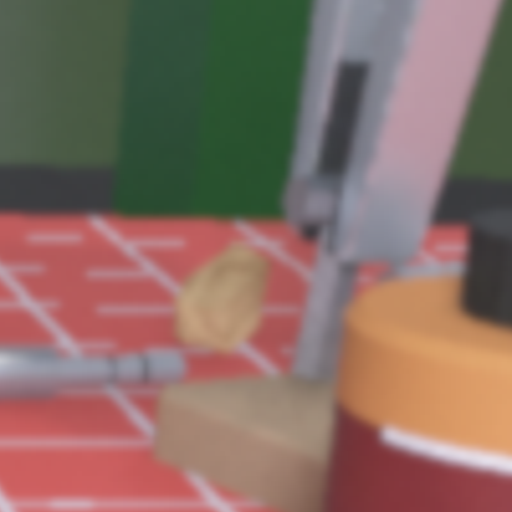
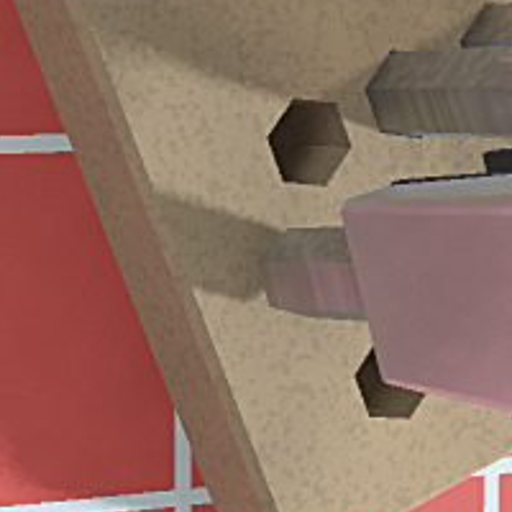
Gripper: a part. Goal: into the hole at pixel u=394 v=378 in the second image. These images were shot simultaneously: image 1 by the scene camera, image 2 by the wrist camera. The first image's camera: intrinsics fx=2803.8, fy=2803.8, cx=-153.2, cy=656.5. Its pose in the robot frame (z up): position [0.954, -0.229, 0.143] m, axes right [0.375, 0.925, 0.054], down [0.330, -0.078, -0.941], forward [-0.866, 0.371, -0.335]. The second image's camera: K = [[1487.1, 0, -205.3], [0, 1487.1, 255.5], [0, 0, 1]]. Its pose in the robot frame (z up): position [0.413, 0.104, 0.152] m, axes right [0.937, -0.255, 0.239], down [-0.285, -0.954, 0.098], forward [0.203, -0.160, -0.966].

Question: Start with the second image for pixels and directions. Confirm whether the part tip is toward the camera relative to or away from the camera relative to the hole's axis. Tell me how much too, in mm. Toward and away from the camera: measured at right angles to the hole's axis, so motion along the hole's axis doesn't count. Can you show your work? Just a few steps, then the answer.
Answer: The second image: tip at (294, 273), hole at (394, 378)
The first image: tip at (312, 376), hole at (270, 402)
Let g be the gap along the axis, d the offset away from the second image's camera, and s the offset downward in the second image
s ≈ -8.3 mm
In the second image it looks -12.1 mm out along the axis: 0.6 g + 0.8 d + 0.03 s = -12.1
In the first image it looks 5.8 mm out along the axis: 0.97 g - 0.24 d - 0.01 s = 5.8
Solving: g = 1.9 mm, d = -16.2 mm
=> 16.2 mm toward
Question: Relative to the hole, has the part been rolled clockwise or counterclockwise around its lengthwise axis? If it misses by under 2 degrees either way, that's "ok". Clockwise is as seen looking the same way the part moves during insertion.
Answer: clockwise
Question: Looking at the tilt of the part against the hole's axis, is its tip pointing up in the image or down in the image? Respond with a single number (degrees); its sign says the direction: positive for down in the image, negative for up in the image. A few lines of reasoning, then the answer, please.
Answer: Tip at (294, 273)
10 mm back along its center line: (354, 274)
If it were straight, that would be at (352, 284)
The difference has a component of 10.4 px up in the image
At about 10.3 px/mm, that's 10.4 / 10.3 = 1.0 mm
Its tail end leans asin(1.0 / 10) = 6° that way, so its tip points down in the image
=> +6
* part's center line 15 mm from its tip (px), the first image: (328, 302)
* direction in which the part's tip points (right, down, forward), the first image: [-0.15, 0.93, 0.35]
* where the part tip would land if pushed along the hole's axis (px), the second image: (284, 271)
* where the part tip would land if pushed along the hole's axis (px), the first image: (311, 385)
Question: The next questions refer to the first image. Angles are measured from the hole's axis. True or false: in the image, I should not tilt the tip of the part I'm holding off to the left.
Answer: True
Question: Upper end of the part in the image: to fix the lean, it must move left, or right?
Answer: left
